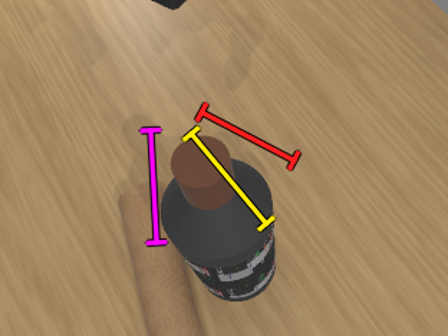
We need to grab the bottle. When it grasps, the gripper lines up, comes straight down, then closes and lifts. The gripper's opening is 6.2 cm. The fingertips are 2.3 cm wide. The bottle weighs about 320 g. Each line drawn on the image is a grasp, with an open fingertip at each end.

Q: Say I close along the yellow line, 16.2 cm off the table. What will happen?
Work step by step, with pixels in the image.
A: Open fingertips: [191, 133] and [266, 223]
Way in: clear.
The fingers overlap it by 0.7 cm from their tips.
Width at the pads: 2.8 cm
Once gripped, the pads press on it head-on.
Weight: about 320 g
Center of mass: [227, 234], 0.5 cm horizontally from the middle of where it's gripped
The pads can hold that.
Answer: It's held firmly, and lifts cleanly.
